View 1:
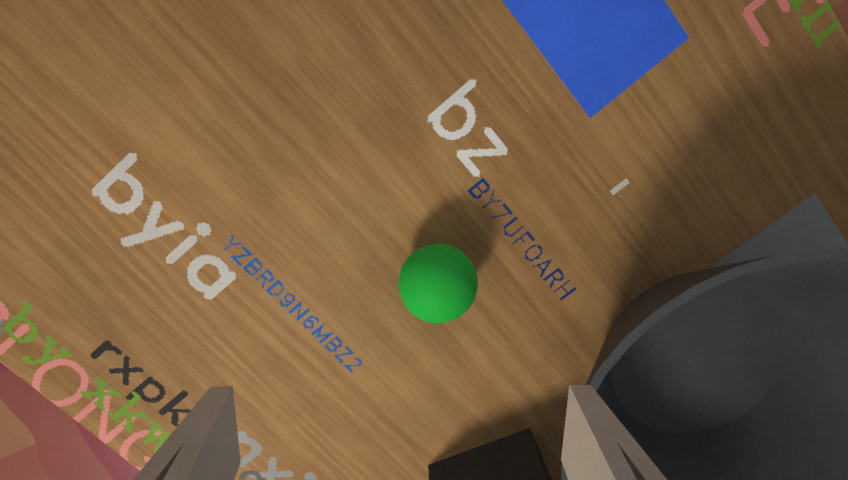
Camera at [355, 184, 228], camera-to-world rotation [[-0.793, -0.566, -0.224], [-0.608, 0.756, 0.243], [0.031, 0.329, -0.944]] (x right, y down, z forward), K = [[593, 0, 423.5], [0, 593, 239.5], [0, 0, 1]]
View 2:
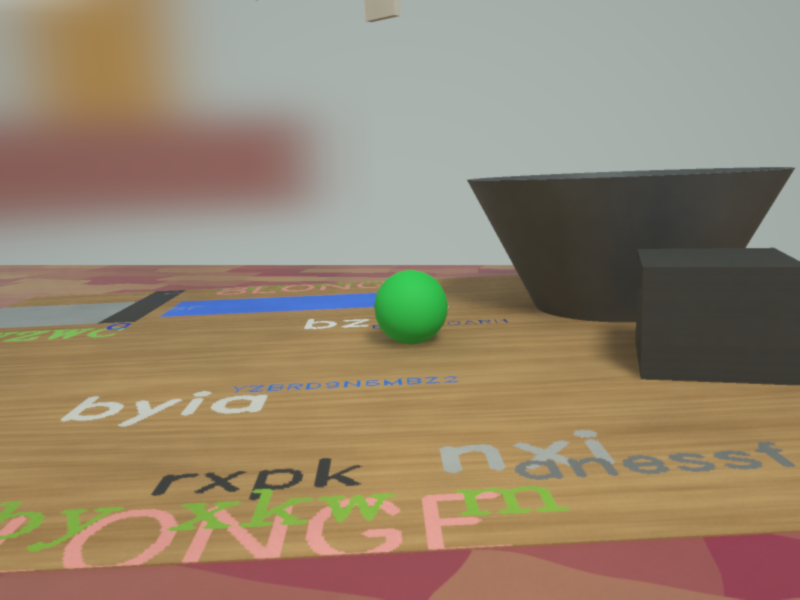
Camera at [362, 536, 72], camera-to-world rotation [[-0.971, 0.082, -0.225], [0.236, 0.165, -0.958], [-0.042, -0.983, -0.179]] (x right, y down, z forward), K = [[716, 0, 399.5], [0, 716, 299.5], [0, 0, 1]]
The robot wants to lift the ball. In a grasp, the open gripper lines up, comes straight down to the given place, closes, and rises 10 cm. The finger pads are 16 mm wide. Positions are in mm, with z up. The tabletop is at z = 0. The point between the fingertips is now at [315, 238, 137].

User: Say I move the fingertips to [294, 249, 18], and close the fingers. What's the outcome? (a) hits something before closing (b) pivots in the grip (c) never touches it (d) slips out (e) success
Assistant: e

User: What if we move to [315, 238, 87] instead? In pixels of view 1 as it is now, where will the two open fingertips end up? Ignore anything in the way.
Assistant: [287, 307] and [517, 307]

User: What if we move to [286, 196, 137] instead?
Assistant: [507, 345] and [841, 345]
